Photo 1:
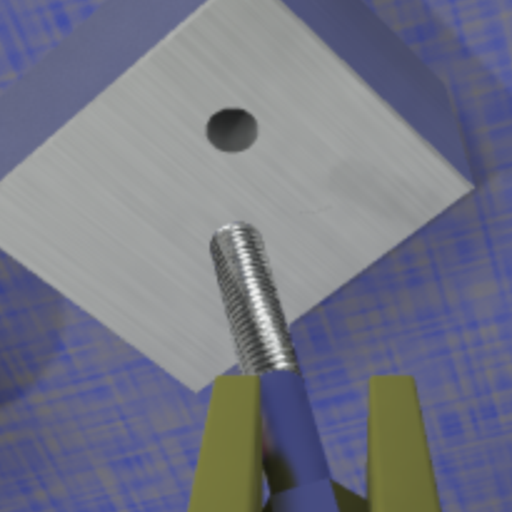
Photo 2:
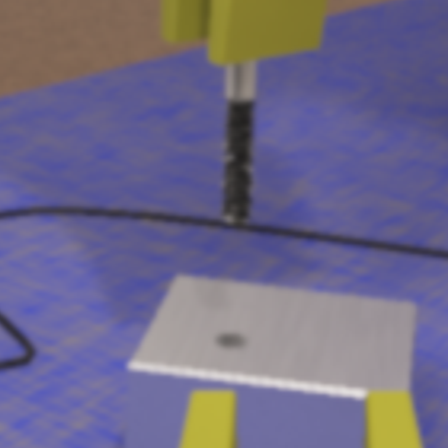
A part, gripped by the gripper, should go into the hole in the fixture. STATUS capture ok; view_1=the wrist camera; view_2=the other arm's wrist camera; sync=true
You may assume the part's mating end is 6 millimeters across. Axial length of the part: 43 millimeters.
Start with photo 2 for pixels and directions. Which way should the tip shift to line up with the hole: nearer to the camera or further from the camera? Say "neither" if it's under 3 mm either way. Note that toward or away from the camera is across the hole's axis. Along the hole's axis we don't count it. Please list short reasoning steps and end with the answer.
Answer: Photo 2: tip at (236, 219), hole at (231, 340)
Photo 1: tip at (235, 241), hole at (232, 130)
Let g be the gap along the axis, d the offset away from photo 2's camera, and s the offset to the right in photo 2
s ≈ -0.6 mm
In photo 2 it looks 22.2 mm out along the axis: 0.9 g + 0.43 d = 22.2
In photo 1 it looks 0.0 mm across the axis (right is positive): 0.77 d - 0.64 s = 0.0
Solving: g = 24.9 mm, d = -0.5 mm
=> neither

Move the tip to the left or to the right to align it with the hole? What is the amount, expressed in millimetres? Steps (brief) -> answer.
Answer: Tip at (236, 219), hole at (231, 340)
Gap along the axis ≈ 24.9 mm
Pushed straight in, it lands at (228, 341)
Its miss has a component of 3.1 px to the left
Scale that way ≈ 5.29 px/mm
Offset = 3.1 / 5.29 = 0.6 mm
=> 0.6 mm right

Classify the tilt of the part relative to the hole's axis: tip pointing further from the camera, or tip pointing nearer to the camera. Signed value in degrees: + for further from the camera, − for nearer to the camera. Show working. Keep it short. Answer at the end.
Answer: If it were straight, the part would be seen about 69° from end-on
It's seen about 80° from end-on
Its back end leans 80 - 69 = 11° further from the camera, so its tip points nearer to the camera
=> -11

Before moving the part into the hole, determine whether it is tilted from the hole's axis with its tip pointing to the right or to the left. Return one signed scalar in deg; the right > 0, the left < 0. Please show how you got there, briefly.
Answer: Tip at (236, 219)
20 mm back along its center line: (240, 111)
If it were straight, that would be at (242, 115)
The difference has a component of 3.1 px to the left
At about 5.6 px/mm, that's 3.1 / 5.6 = 0.6 mm
Its back end leans asin(0.6 / 20) = 2° that way, so its tip points to the right
=> 2
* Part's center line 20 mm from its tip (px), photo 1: (270, 372)
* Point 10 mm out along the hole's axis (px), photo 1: (233, 173)
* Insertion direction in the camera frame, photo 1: [-0.06, -0.56, 0.83]
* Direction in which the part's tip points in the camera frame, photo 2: [-0.05, 0.98, 0.18]
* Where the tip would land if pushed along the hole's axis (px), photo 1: (232, 125)
